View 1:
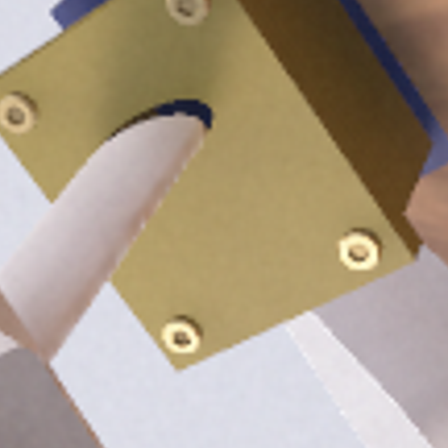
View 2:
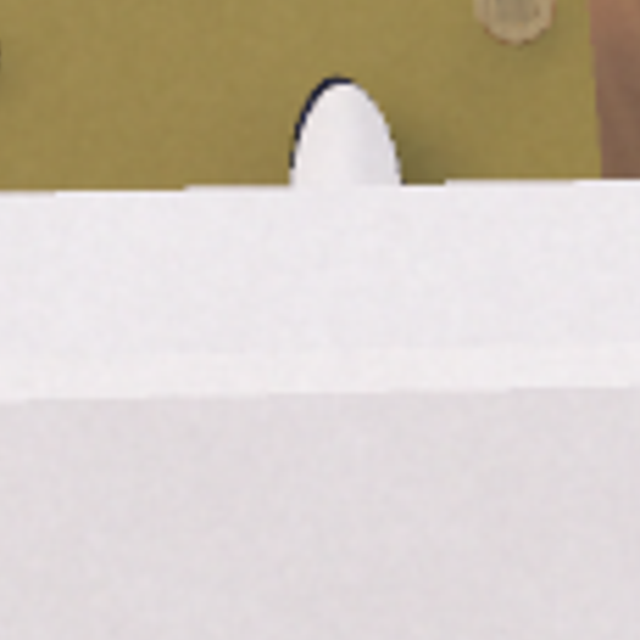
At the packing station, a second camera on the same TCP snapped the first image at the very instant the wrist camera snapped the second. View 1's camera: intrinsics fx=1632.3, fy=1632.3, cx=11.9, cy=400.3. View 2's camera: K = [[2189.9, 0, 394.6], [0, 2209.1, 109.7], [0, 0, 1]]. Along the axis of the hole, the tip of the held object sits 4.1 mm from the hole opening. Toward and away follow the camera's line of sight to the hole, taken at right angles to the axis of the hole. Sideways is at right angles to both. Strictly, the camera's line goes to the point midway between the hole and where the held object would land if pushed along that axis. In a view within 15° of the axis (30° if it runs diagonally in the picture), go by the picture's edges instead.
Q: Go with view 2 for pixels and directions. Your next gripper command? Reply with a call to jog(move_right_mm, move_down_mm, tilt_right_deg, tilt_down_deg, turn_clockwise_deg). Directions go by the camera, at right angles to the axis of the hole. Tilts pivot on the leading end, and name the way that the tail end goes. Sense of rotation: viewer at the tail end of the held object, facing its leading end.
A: jog(0.0, 0.0, -2, -2, -4)
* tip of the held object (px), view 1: [142, 154]
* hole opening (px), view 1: [152, 142]
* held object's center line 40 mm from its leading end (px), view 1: [44, 285]
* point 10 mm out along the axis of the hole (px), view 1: [129, 173]
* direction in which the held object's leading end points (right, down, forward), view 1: [0.36, -0.52, 0.77]
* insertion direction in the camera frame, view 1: [0.37, -0.55, 0.75]
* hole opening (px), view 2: [348, 216]
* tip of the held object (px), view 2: [347, 223]
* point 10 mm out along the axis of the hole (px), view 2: [344, 236]
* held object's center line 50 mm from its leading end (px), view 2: [346, 402]
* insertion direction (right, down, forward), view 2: [0.01, -0.10, 1.00]
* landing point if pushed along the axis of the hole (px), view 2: [348, 215]
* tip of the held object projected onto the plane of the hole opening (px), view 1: [151, 141]
